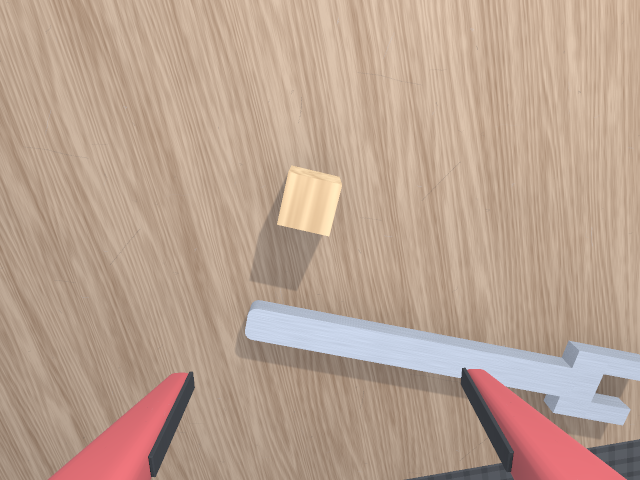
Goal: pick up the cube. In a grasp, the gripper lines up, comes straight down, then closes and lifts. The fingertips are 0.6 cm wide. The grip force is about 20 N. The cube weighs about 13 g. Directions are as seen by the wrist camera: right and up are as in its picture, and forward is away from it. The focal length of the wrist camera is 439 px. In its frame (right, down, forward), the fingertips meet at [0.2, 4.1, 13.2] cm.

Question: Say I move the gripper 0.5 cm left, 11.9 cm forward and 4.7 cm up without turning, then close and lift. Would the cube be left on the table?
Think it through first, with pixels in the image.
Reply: Open fingertips: [244, 230] and [384, 228]
Their height above the table: 0.5 cm
Way in: clear.
The fingers overlap it by 2.3 cm from their tips.
They only catch its edge, so the first finger pushes it aside.
Answer: Yes

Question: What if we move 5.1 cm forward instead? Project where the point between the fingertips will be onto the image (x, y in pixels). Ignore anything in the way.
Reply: [325, 339]
